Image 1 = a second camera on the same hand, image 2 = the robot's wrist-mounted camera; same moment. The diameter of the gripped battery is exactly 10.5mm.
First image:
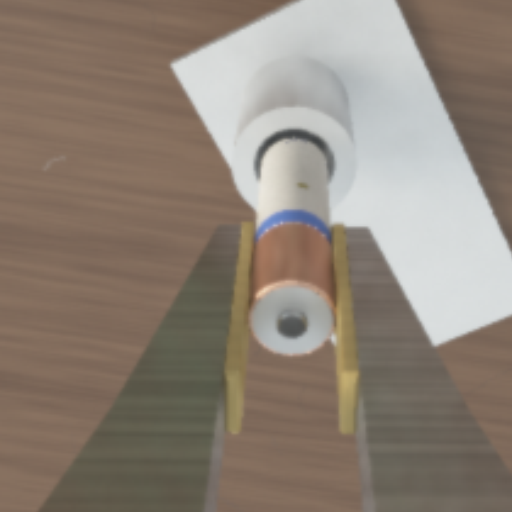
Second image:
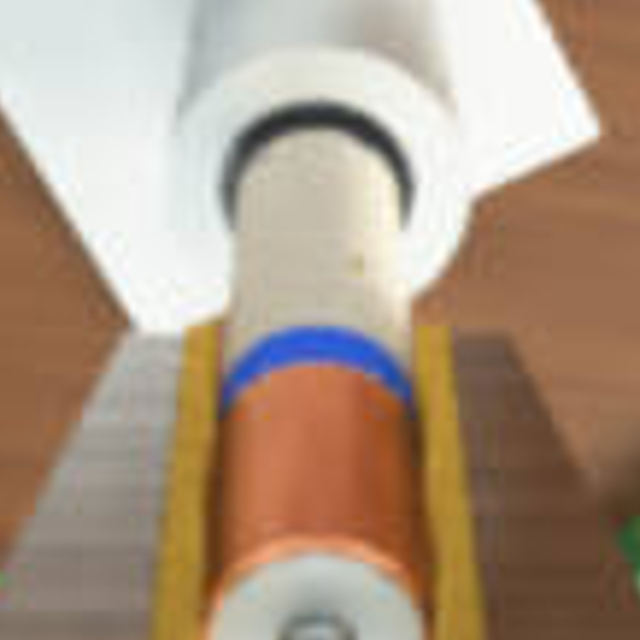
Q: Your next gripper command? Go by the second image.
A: It's lined up and straight, so slide it straight in.
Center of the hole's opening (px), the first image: (294, 165)
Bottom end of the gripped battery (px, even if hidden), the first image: (294, 167)
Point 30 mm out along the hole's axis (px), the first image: (293, 257)
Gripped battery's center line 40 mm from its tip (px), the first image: (292, 302)
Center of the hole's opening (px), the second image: (316, 191)
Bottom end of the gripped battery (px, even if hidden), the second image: (316, 201)
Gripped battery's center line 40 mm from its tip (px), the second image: (317, 587)
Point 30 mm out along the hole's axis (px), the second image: (316, 448)
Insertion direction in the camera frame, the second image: [0.00, -0.35, 0.94]
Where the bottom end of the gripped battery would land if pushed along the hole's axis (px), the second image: (316, 193)
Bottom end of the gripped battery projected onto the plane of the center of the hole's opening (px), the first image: (294, 164)
